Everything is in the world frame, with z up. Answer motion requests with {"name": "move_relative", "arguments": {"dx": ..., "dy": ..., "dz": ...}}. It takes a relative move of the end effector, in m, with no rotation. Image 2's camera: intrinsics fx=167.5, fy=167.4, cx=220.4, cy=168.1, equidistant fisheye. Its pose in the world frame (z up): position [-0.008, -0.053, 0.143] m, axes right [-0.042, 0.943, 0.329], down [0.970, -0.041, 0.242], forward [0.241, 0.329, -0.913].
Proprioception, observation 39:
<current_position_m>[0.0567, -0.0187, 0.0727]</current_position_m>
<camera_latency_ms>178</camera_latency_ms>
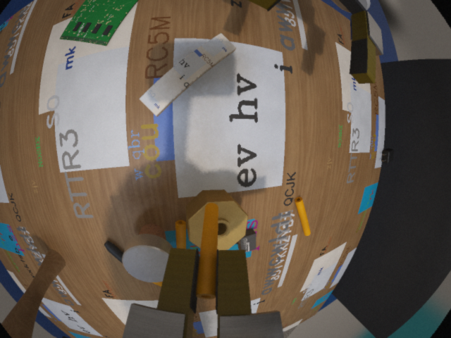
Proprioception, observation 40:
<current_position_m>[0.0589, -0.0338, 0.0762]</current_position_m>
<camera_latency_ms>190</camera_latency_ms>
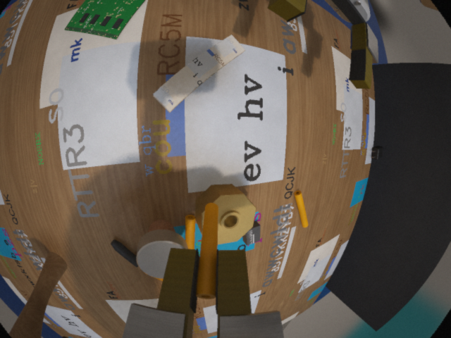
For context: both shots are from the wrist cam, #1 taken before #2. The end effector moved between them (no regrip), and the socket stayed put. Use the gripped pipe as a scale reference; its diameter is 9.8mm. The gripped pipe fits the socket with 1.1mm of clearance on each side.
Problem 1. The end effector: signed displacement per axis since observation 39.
[0.0022, -0.0151, 0.0035]

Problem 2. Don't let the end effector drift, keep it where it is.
{"name": "move_relative", "arguments": {"dx": 0.0000, "dy": 0.0000, "dz": 0.0000}}
